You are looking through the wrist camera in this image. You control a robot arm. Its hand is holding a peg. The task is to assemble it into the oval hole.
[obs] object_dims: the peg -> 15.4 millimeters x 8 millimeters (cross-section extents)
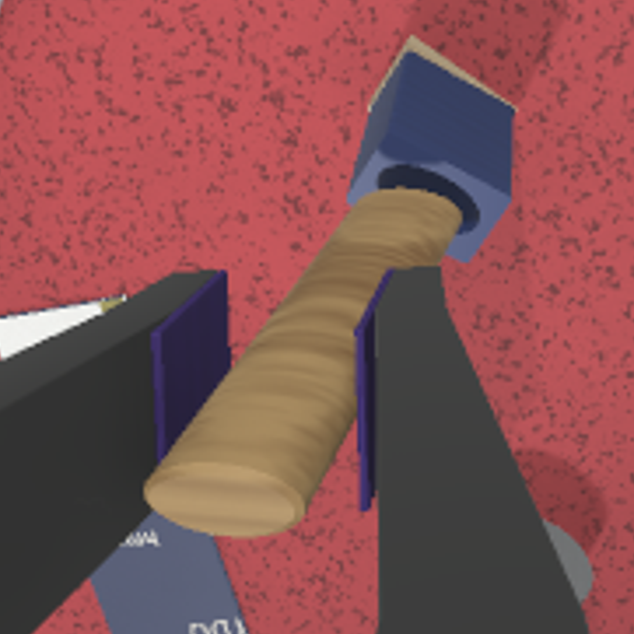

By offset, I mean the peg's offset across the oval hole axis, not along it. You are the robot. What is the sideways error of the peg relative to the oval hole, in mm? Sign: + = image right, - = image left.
-2.5 mm
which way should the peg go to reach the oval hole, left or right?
right
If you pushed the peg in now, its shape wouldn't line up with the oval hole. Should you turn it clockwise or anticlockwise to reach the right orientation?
Turn it clockwise.
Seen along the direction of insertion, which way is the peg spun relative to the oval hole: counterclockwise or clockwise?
It's spun counterclockwise.
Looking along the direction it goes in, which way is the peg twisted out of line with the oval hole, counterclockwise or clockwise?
It's twisted 33° counterclockwise out of line.
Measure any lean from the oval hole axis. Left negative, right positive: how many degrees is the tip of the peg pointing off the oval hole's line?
10°
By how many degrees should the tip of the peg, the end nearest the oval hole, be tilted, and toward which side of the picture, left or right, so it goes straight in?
10° to the left
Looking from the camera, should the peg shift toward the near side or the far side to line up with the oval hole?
Far side
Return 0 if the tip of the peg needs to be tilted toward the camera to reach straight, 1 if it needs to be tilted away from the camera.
0
